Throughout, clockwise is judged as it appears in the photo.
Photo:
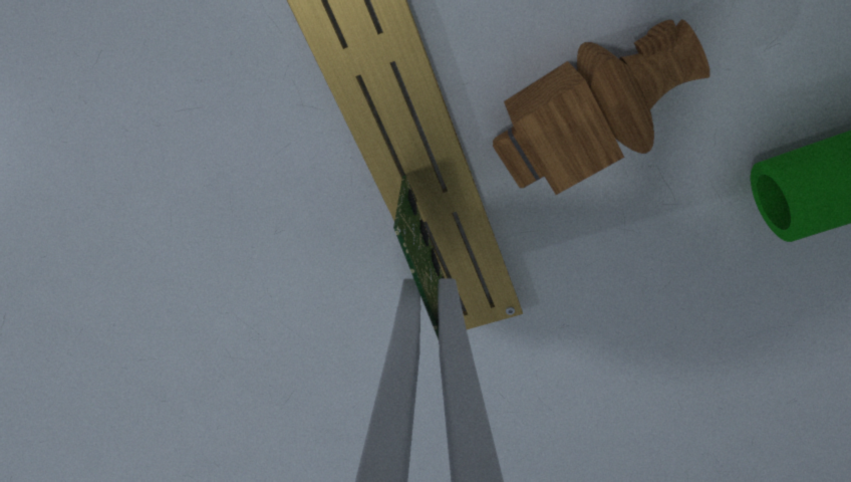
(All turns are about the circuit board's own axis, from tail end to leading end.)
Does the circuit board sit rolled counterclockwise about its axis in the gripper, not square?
Yes
